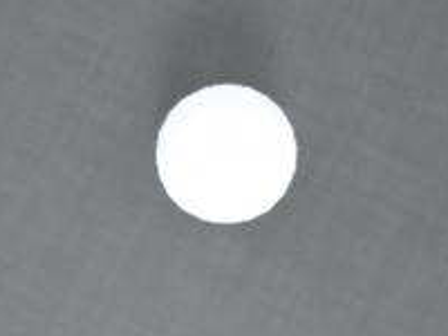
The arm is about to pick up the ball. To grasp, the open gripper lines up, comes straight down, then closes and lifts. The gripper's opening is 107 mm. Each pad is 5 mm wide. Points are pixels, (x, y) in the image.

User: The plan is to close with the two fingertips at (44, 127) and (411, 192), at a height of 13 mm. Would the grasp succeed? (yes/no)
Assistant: yes
